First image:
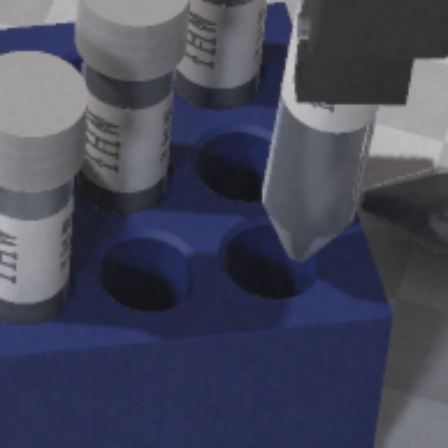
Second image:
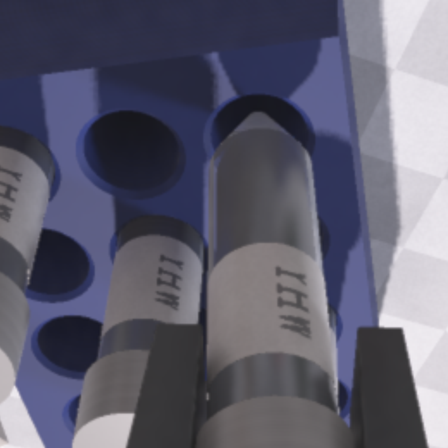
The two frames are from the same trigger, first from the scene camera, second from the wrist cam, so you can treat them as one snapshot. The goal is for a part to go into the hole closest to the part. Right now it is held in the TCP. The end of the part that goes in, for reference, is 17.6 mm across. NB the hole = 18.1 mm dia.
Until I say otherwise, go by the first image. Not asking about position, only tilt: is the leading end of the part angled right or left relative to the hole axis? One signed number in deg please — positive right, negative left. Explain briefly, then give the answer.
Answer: Leading end at (298, 252)
30 mm back along its center line: (319, 152)
If it were straight, that would be at (311, 145)
The difference has a component of 8.4 px right
At about 5.53 px/mm, that's 8.4 / 5.53 = 1.5 mm
Its tail end leans asin(1.5 / 30) = 3° that way, so its leading end points left
Final answer: -3

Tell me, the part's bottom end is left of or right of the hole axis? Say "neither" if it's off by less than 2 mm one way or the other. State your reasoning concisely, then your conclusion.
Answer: Leading end at (298, 252), hole at (272, 257)
Gap along the axis ≈ 1.3 mm
Pushed straight in, it lands at (297, 257)
Its miss has a component of 25.0 px right
Scale that way ≈ 5.34 px/mm
Offset = 25.0 / 5.34 = 4.7 mm
Final answer: Right

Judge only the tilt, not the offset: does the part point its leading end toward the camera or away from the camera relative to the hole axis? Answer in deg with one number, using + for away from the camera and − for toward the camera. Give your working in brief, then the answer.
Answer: If it were straight, the part would be seen about 41° from end-on
It's seen about 39° from end-on
Its tail end leans 41 - 39 = 2° toward the camera, so its leading end points away from the camera
Final answer: 2
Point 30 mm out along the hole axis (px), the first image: (284, 150)
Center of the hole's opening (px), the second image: (259, 140)
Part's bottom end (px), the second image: (257, 122)
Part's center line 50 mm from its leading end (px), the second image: (267, 305)
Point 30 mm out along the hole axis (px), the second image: (254, 247)
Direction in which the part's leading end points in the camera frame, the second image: [-0.03, -0.72, 0.70]
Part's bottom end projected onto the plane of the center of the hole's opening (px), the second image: (258, 118)
